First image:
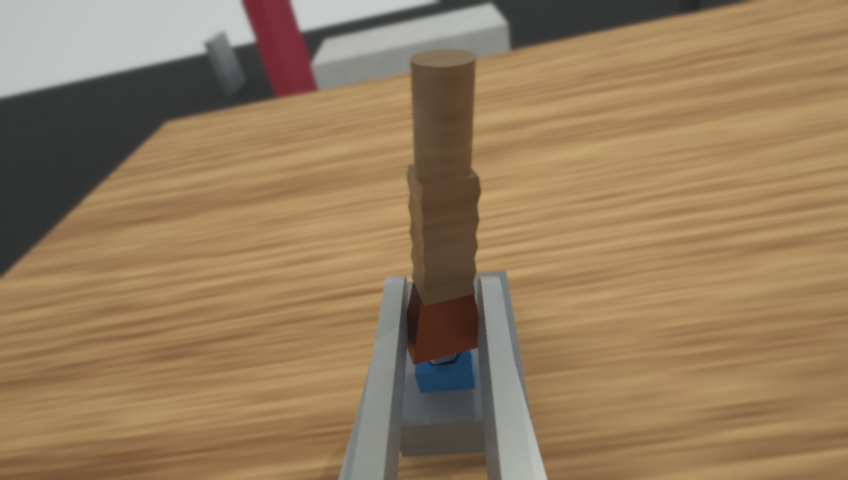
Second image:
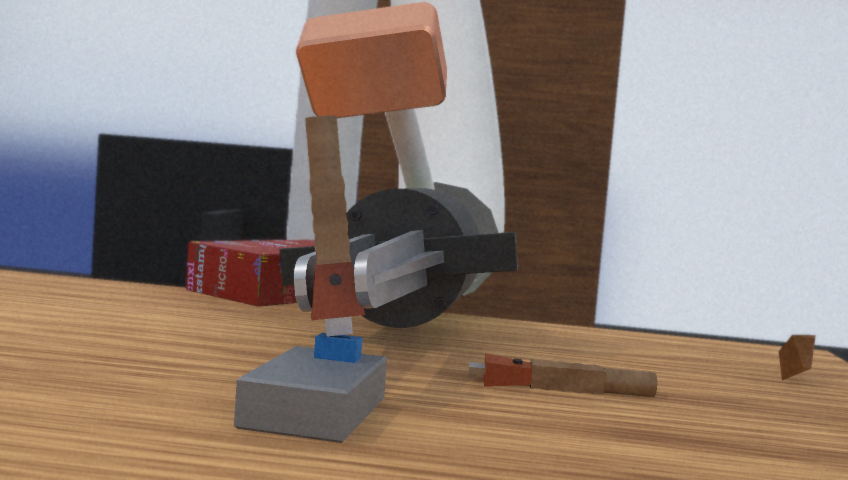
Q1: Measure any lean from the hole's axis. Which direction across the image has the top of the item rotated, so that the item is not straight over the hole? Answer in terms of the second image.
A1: Left
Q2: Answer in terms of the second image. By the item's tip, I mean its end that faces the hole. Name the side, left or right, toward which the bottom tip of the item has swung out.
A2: right
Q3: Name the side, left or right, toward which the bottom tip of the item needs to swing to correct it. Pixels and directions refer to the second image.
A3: left
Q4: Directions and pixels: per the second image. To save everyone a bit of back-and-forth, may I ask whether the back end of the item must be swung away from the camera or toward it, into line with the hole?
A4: Toward
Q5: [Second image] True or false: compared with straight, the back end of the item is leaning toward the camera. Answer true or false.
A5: false
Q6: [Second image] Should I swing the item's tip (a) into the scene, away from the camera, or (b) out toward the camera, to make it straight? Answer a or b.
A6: a
